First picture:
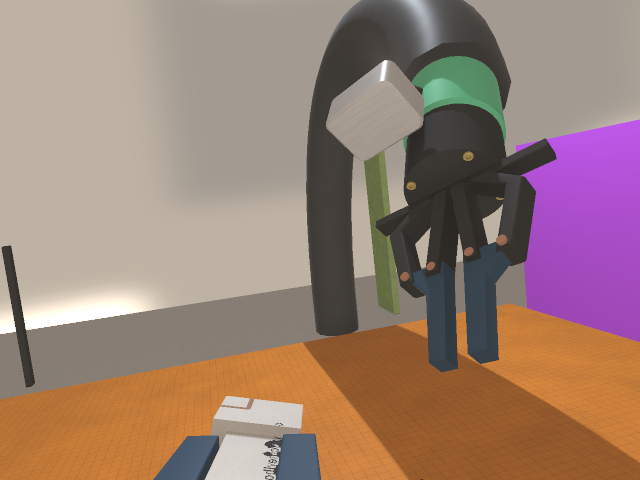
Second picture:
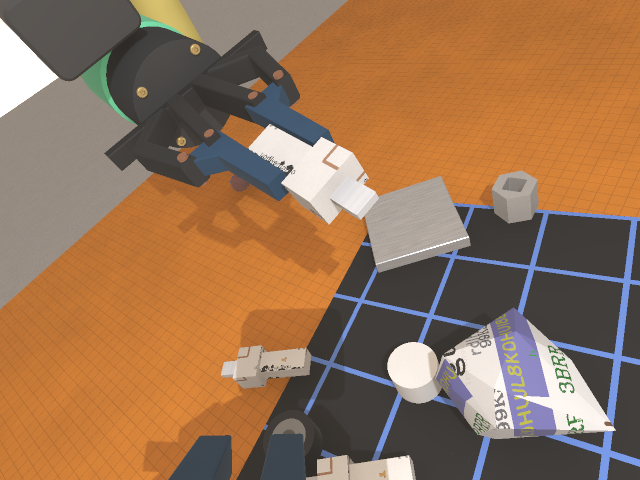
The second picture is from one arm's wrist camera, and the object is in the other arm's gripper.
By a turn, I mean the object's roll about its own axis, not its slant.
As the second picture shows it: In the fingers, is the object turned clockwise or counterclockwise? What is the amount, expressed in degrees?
counterclockwise, 8°
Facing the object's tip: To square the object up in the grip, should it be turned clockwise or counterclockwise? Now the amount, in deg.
clockwise, 8°
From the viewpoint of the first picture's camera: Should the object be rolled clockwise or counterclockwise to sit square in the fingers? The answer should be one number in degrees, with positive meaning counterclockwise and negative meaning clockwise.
+8
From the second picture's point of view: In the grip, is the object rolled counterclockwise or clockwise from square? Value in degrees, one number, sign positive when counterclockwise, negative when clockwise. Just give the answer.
+8
